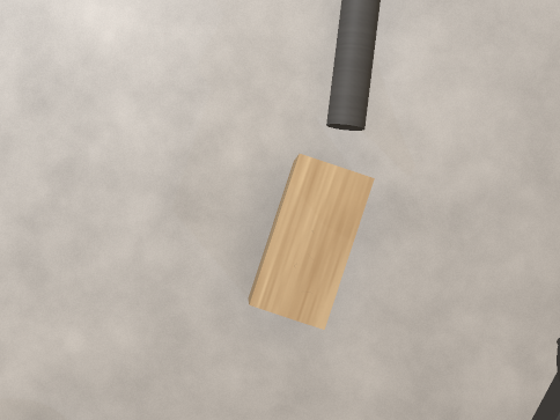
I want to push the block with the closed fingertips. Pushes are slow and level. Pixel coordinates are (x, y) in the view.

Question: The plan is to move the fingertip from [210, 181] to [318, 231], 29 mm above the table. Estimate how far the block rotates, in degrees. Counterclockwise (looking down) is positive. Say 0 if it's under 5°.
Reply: -20
